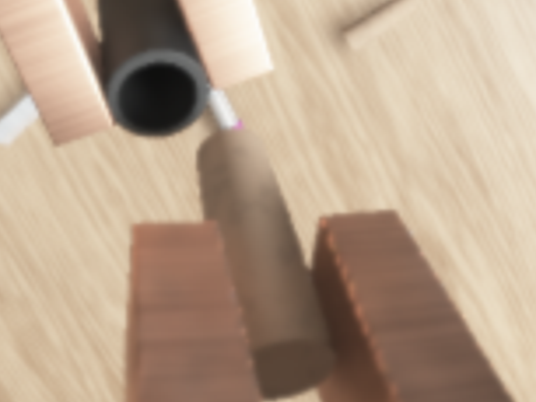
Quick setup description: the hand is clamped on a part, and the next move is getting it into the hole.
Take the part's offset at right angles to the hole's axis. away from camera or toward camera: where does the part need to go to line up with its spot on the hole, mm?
toward camera, 4.2 mm

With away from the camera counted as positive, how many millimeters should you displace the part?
-4.2 mm

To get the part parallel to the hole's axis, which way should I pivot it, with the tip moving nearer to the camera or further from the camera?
Further
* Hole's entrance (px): x=158, y=96
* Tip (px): x=230, y=153
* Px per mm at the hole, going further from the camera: 5.7

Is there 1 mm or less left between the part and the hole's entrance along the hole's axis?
No
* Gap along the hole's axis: 12.5 mm
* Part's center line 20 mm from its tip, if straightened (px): x=256, y=246
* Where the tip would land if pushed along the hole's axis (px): x=216, y=106
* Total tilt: 7°
